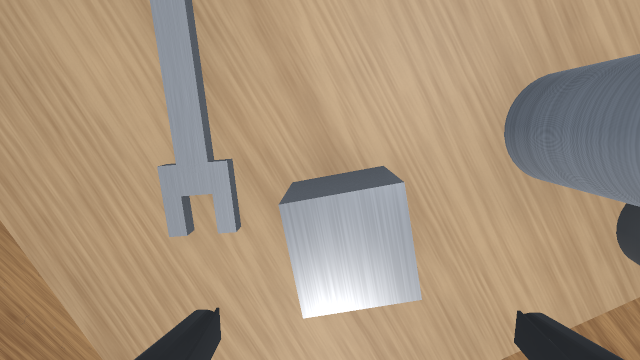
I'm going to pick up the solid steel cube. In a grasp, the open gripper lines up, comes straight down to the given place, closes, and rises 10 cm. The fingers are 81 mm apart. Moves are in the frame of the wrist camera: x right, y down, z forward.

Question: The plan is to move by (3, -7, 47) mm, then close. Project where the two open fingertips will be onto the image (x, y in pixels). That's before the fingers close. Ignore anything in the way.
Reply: (261, 258) and (455, 259)

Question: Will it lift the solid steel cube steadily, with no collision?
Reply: No.
